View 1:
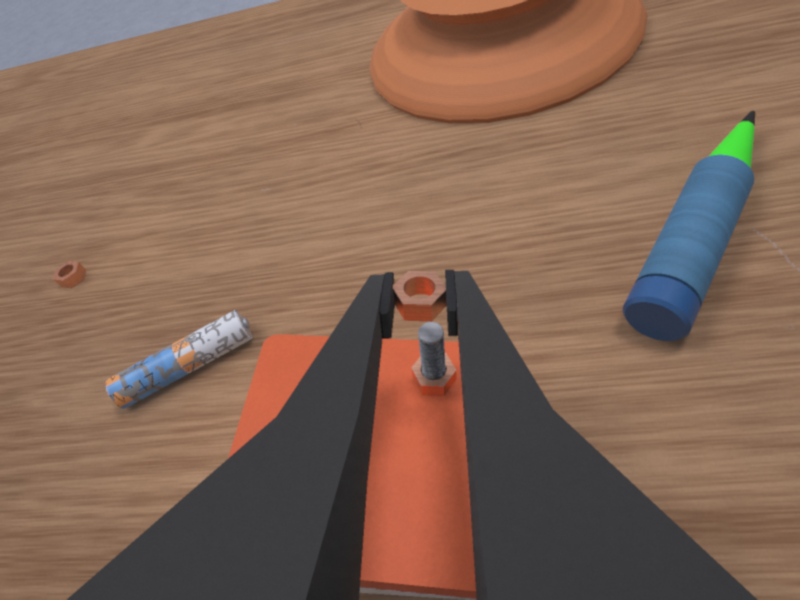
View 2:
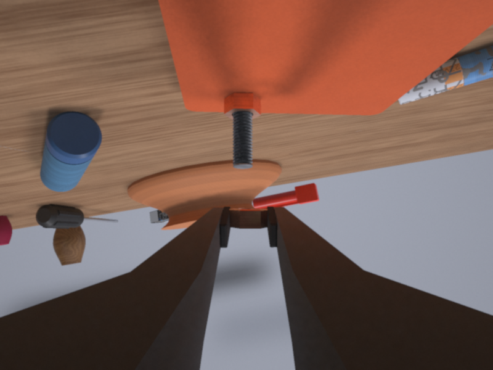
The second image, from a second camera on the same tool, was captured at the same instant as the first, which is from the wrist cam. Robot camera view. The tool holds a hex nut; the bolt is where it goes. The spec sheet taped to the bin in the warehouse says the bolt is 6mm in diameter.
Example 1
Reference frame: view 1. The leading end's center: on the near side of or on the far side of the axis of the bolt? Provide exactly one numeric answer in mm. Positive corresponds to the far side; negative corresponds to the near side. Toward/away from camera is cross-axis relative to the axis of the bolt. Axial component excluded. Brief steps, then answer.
View 1: leading end at [420, 305], bolt at [430, 331]
View 2: leading end at [248, 208], bolt at [242, 166]
Let g be the gap along the axis, d the offset away from view 1's camera, and s the offset to the right in view 1
s ≈ -1.8 mm
In view 1 it looks 5.6 mm out along the axis: 0.57 g + 0.82 d + 0.01 s = 5.6
In view 2 it looks 11.7 mm out along the axis: 0.98 g + 0.21 d + 0.02 s = 11.7
Solving: g = 12.3 mm, d = -1.7 mm
Answer: -1.7

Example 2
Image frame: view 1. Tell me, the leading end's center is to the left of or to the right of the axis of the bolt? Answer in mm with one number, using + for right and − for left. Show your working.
Leading end at [420, 305], bolt at [430, 331]
Gap along the axis ≈ 12.4 mm
Pushed straight on, it lands at [423, 338]
Its miss has a component of 7.9 px left
Scale that way ≈ 4.46 px/mm
Offset = 7.9 / 4.46 = 1.8 mm
Answer: -1.8

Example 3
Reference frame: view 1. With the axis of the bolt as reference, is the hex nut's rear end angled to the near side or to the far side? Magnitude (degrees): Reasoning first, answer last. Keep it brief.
If it were straight, the hex nut would be seen about 38° from end-on
It's seen about 45° from end-on
Its rear end leans 45 - 38 = 7° to the far side, so its leading end points to the near side
Answer: Far side, 7 degrees
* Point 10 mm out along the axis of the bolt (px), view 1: [428, 304]
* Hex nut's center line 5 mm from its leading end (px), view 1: [419, 287]
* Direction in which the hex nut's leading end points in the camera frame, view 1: [0.06, 0.72, 0.69]
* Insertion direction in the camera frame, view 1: [0.08, 0.62, 0.78]
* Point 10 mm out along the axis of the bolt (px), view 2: [243, 201]
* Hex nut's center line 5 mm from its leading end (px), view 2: [248, 226]
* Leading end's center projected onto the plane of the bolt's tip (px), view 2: [248, 165]
